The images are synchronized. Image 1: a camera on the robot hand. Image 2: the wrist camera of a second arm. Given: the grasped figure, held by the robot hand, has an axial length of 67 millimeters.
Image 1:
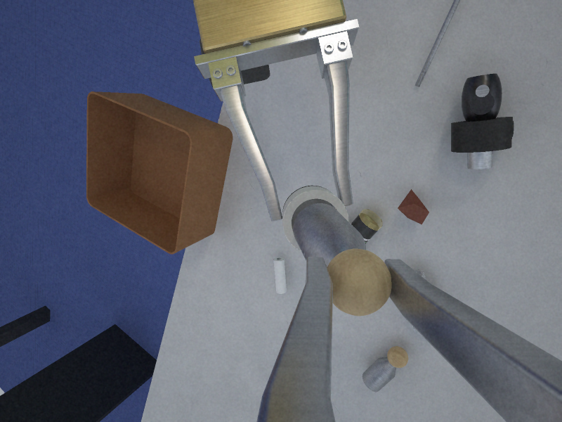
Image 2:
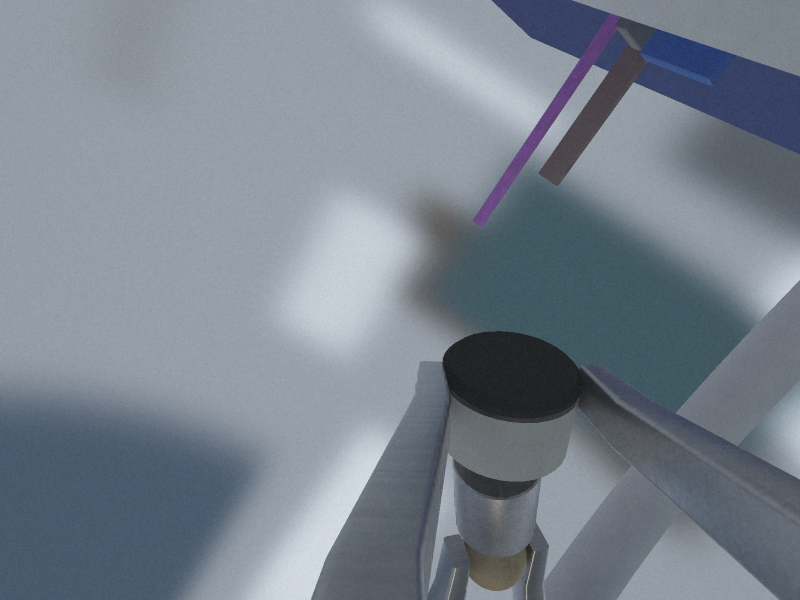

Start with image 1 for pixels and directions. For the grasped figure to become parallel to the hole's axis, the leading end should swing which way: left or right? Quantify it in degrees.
right, 8 deg
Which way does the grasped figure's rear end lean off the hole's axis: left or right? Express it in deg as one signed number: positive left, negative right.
-8
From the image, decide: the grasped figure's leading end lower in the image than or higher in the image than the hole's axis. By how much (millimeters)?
lower, 0.1 mm
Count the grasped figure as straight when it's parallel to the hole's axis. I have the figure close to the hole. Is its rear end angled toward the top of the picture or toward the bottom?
Bottom
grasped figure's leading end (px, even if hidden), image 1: (317,227)
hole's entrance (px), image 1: (315,222)
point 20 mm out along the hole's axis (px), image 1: (320,231)
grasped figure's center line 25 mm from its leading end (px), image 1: (332,246)
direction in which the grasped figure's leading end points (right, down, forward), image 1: [-0.15, -0.31, 0.94]
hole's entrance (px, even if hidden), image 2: (500,432)
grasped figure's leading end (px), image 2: (496,458)
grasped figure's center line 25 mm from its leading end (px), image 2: (495,506)
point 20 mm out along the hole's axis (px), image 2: (493,483)
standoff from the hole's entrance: 9.8 mm
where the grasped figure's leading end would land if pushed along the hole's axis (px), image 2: (500,432)
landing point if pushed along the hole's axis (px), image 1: (315,223)
